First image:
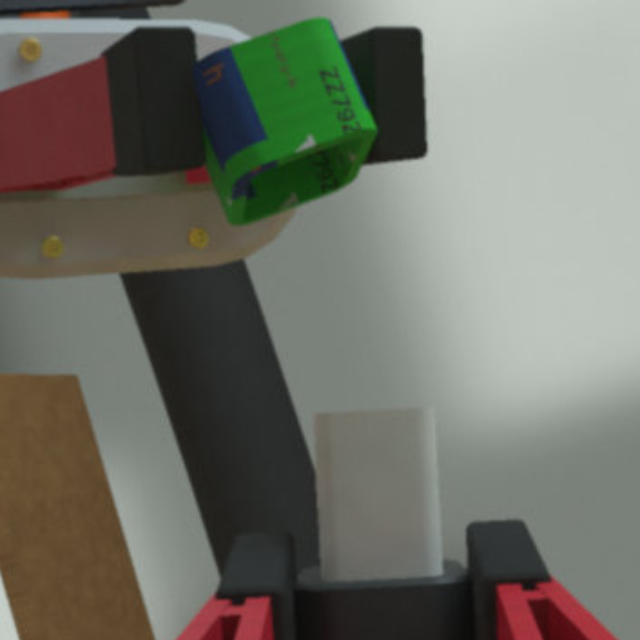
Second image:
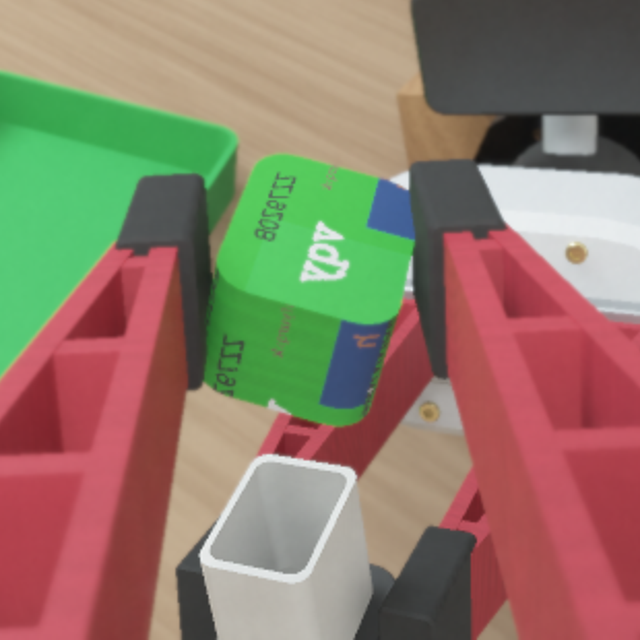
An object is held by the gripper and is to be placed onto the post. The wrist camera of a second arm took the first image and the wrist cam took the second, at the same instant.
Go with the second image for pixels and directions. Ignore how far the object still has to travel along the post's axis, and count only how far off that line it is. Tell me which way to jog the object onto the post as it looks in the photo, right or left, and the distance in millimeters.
Left, 7 millimeters

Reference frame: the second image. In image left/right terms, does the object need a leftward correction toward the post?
Yes

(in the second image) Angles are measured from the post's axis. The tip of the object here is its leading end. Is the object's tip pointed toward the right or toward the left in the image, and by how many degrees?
Toward the left, 17°

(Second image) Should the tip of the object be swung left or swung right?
It should be swung right.

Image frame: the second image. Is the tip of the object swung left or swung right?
It's swung left.

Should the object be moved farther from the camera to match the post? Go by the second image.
Yes

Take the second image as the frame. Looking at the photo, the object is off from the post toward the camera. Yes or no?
Yes

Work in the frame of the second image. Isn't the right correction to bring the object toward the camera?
No

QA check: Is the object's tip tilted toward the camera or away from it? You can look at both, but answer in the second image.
The tip is tilted 10° away from the camera.

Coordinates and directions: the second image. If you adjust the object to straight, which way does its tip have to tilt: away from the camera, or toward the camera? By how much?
Toward the camera, 10 degrees

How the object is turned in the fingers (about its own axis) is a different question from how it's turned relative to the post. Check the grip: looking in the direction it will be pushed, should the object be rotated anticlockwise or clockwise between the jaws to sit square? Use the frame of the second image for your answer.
It should be rotated anticlockwise between the jaws.

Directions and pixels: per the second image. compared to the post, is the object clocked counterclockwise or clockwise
counterclockwise

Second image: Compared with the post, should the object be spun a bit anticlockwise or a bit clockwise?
clockwise
